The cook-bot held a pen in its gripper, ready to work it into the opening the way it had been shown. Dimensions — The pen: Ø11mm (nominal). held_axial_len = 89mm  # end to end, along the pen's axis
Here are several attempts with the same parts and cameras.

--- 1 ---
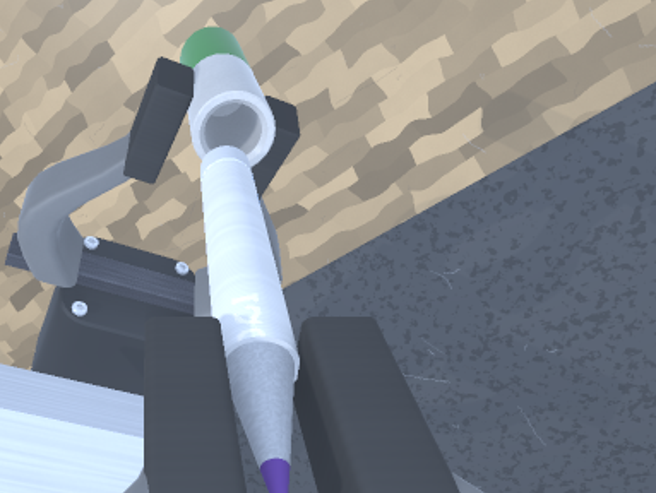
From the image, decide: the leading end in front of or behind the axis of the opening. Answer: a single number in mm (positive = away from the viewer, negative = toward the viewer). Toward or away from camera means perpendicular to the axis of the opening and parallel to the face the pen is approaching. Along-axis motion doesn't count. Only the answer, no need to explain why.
4.3
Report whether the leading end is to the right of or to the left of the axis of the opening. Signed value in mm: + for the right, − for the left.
-3.9
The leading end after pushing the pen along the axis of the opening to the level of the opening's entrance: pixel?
(221, 156)
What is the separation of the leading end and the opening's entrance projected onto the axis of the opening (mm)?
6.7

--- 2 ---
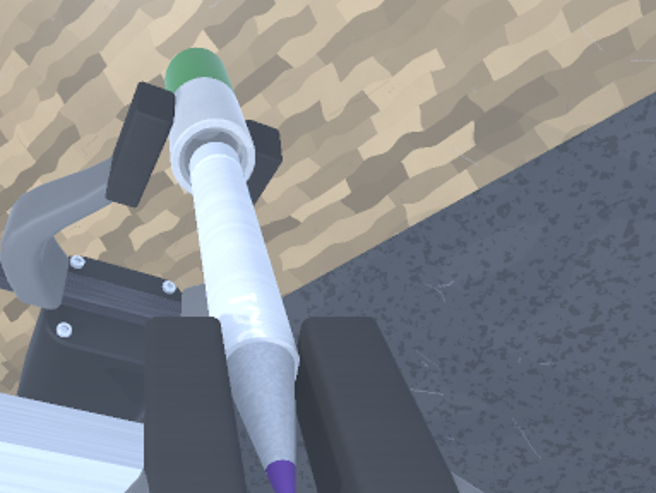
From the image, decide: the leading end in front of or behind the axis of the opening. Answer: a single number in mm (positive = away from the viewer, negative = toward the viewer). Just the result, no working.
0.0
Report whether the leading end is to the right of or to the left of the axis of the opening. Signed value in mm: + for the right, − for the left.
0.0
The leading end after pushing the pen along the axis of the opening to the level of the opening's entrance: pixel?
(213, 161)
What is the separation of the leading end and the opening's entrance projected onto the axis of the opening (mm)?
1.8

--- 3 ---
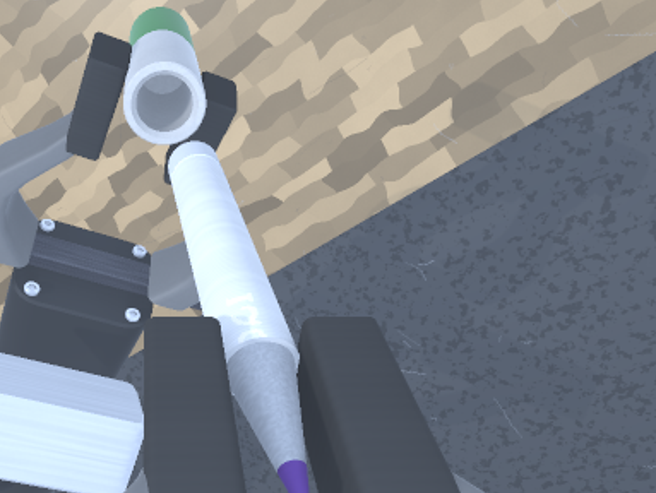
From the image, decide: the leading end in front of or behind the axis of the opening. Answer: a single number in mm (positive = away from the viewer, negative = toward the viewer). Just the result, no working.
9.5
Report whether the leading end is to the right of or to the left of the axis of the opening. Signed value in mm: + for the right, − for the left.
4.7
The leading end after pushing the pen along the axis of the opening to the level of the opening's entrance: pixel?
(189, 143)
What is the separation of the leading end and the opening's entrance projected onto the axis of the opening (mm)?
11.9

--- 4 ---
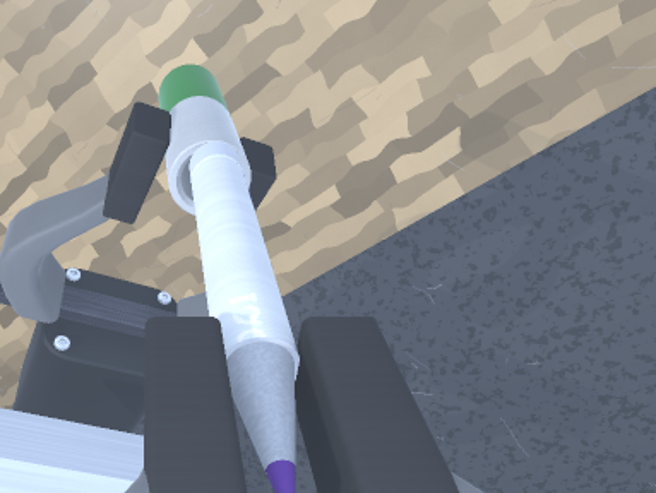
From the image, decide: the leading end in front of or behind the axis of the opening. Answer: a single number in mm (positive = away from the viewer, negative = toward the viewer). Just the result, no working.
-4.4
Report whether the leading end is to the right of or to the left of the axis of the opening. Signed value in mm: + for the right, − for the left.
1.8
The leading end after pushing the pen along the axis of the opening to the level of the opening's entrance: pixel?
(213, 160)
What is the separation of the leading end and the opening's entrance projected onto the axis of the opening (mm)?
1.9

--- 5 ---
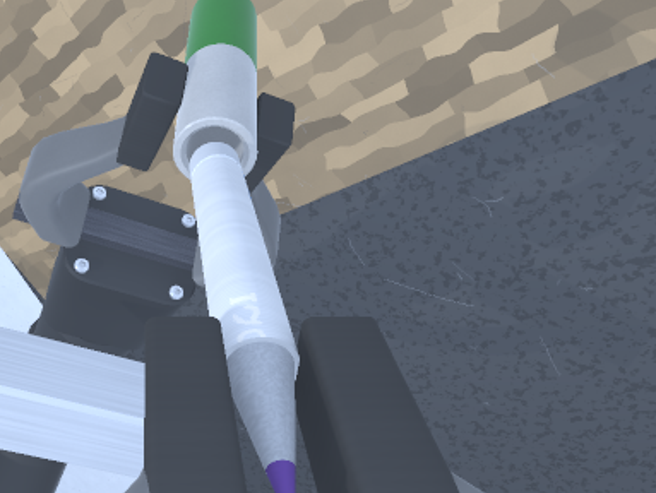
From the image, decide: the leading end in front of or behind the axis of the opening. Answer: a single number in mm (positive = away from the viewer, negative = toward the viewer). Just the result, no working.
0.0
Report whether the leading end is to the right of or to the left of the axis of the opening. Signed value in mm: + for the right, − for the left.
0.0
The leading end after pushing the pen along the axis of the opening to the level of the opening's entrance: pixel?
(214, 154)
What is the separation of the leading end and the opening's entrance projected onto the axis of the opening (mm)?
3.5
